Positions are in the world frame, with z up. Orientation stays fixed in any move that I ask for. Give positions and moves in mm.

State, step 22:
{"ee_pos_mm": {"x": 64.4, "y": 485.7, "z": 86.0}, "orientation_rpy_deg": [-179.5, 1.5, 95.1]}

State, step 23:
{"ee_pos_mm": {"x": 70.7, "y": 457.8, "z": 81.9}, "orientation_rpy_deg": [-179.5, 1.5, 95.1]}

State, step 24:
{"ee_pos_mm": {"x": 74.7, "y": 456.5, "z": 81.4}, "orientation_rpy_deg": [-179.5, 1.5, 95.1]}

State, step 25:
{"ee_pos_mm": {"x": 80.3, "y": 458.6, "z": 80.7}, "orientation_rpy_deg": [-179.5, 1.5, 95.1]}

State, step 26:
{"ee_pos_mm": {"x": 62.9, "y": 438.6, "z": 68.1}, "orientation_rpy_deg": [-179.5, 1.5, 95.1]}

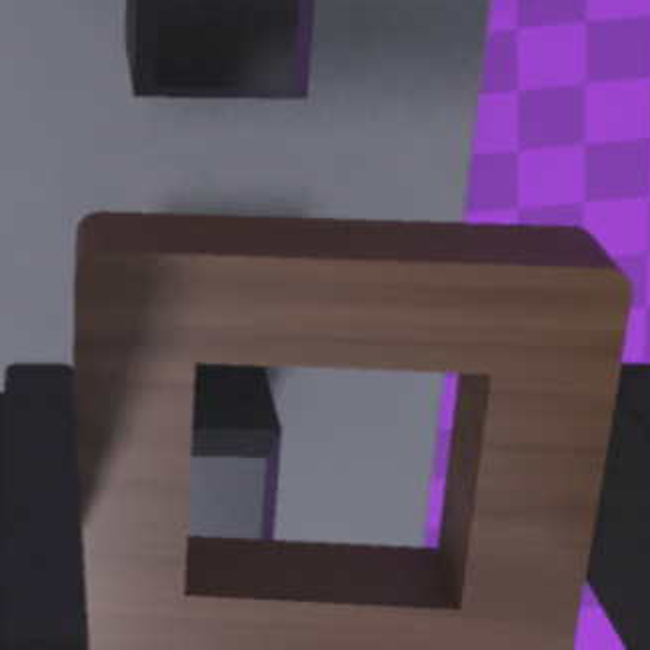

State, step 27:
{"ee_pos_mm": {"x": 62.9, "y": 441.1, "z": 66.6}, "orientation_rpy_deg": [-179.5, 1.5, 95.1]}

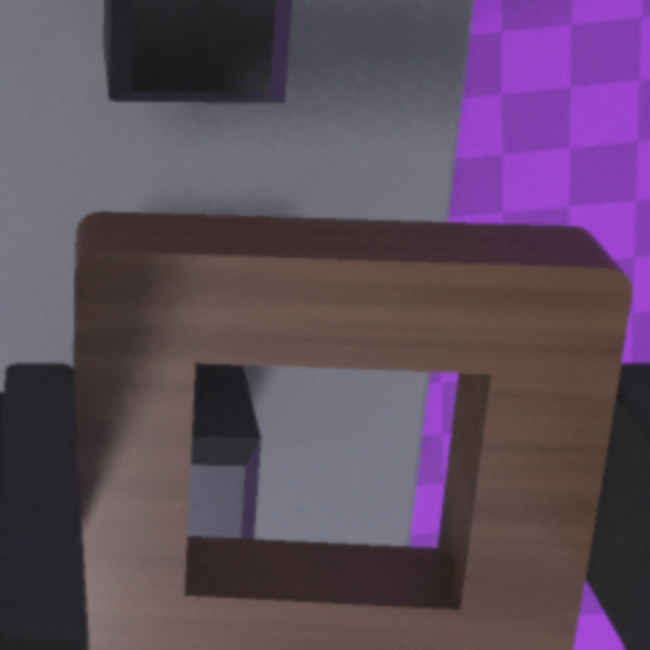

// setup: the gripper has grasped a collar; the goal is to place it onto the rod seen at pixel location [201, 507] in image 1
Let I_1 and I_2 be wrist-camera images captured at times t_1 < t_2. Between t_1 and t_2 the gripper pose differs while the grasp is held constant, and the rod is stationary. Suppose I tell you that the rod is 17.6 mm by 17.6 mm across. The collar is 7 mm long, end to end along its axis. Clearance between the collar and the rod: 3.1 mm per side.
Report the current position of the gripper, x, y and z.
{"x": 62.9, "y": 441.1, "z": 66.6}

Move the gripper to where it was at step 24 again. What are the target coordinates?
{"x": 74.7, "y": 456.5, "z": 81.4}
